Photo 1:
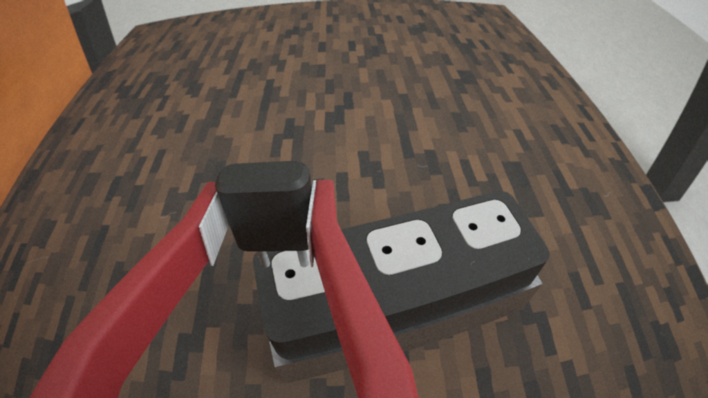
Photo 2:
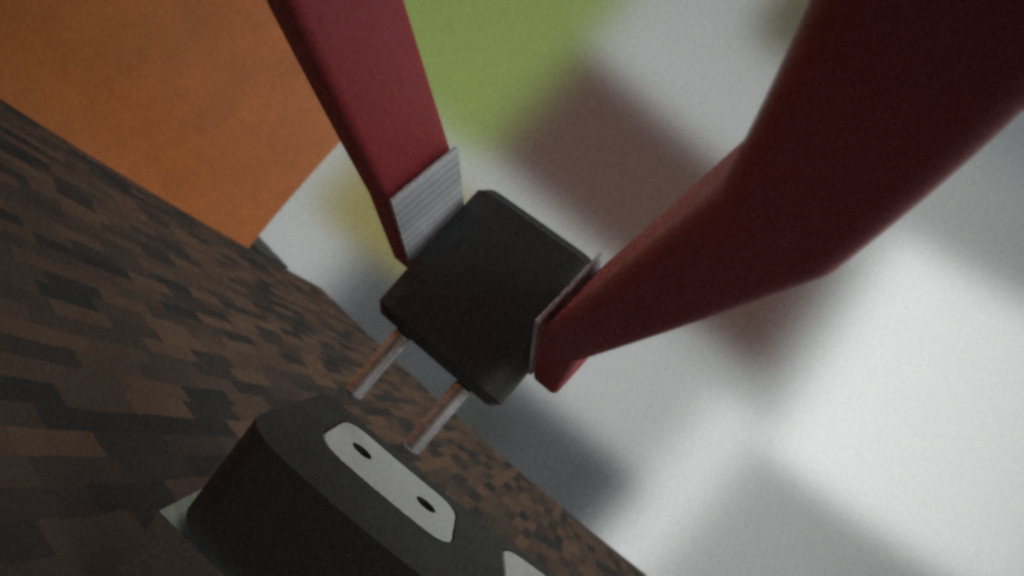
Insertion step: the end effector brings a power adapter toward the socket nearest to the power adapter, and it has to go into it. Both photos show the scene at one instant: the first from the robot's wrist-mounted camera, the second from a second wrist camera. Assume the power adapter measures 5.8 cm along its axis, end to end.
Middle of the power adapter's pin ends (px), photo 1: (285, 264)
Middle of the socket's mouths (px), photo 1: (308, 269)
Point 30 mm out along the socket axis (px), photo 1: (301, 233)
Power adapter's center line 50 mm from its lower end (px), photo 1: (264, 187)
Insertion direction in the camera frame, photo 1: [0.01, 0.66, 0.75]
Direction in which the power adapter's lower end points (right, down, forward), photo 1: [0.03, 0.72, 0.70]
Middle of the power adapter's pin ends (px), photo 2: (380, 421)
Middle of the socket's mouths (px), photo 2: (393, 478)
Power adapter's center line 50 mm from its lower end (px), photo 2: (520, 257)
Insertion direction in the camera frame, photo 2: [-0.65, 0.76, -0.10]
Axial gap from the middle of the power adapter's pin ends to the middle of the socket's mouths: 8.0 mm
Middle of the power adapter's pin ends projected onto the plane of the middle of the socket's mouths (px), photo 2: (358, 446)
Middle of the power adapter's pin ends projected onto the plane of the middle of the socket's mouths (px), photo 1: (287, 272)
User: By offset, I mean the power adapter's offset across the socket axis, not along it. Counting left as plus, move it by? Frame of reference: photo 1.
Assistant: -10.8 mm
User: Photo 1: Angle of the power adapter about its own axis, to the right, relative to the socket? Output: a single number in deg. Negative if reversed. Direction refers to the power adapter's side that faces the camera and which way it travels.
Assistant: -16
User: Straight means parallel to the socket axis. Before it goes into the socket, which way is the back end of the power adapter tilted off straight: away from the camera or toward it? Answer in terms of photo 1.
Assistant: The back end is tilted 4° away from the camera.
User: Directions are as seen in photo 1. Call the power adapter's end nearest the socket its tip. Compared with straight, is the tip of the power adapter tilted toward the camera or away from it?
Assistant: The tip is tilted 4° toward the camera.
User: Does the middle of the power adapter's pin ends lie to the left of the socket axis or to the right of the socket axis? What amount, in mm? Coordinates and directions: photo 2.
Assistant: Left, 10.8 mm
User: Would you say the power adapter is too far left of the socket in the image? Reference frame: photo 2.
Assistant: Yes
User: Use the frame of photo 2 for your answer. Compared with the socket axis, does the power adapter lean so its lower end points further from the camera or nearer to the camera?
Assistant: Nearer
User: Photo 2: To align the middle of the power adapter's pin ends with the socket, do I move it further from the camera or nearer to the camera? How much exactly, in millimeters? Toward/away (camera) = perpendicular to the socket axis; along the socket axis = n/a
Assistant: Nearer, 0.8 mm
